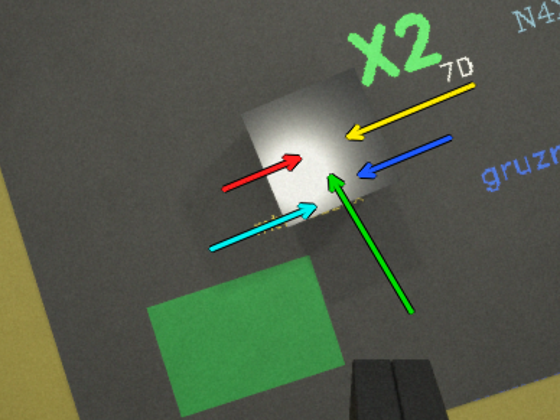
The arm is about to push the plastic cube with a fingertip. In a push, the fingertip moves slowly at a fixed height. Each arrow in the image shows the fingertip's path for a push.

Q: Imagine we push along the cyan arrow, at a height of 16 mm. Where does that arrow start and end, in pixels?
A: From (211, 249) to (313, 206)

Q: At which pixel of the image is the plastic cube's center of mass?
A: (318, 150)

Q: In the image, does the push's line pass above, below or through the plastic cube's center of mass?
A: Below it

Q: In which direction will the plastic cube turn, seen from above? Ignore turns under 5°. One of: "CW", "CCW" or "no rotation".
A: CCW
